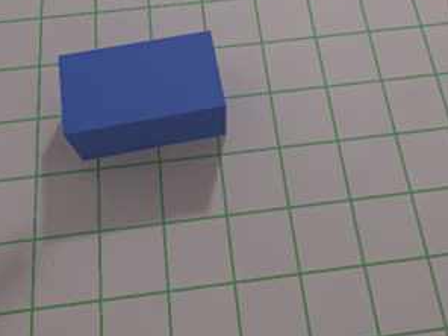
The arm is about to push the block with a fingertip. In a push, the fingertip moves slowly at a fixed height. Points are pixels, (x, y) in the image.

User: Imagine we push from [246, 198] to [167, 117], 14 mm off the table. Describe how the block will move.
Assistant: It slides, and turns counterclockwise by about 35° (seen from above).
